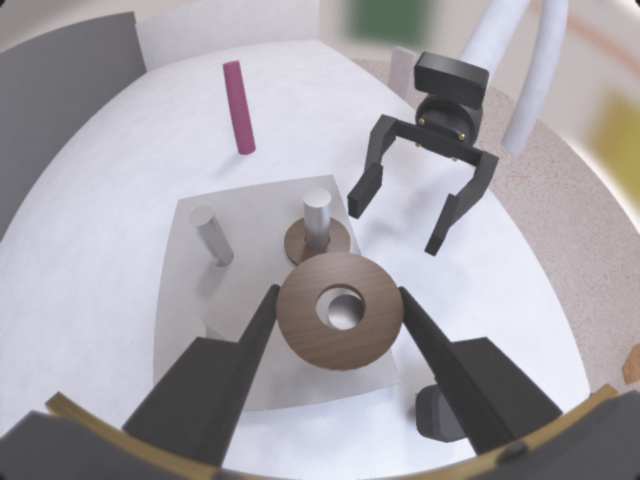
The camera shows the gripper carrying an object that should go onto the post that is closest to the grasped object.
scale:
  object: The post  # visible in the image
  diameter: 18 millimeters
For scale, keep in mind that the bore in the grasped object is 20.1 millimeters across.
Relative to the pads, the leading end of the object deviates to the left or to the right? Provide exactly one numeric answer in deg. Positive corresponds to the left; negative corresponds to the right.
0
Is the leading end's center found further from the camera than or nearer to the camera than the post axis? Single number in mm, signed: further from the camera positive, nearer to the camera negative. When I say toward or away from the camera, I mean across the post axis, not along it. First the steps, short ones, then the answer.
Leading end at [340, 309], post at [347, 311]
Gap along the axis ≈ 10.7 mm
Pushed straight on, it lands at [338, 317]
Its miss has a component of 7.7 px nearer to the camera
Scale that way ≈ 2.03 px/mm
Offset = 7.7 / 2.03 = 3.8 mm
Answer: -3.8
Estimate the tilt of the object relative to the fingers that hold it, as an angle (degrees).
46
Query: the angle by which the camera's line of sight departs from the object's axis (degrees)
21
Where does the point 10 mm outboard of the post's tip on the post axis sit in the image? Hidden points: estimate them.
[349, 304]
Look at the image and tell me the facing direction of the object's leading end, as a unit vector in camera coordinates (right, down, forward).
[0.00, 0.60, 0.80]
